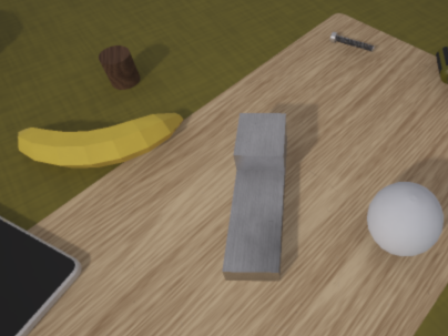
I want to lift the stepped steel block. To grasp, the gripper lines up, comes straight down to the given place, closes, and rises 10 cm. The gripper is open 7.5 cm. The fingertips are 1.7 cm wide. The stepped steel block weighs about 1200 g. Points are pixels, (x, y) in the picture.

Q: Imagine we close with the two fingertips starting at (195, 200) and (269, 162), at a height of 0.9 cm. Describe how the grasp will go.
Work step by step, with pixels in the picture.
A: Way in: a finger hits the stepped steel block at (276, 146).
Answer: A finger hits the stepped steel block on the way in.
